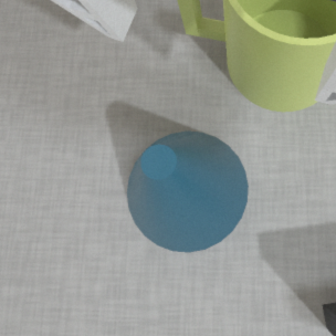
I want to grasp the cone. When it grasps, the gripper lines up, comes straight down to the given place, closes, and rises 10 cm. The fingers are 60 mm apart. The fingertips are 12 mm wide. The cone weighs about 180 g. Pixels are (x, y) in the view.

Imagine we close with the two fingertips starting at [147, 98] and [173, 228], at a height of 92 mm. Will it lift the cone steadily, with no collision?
Yes
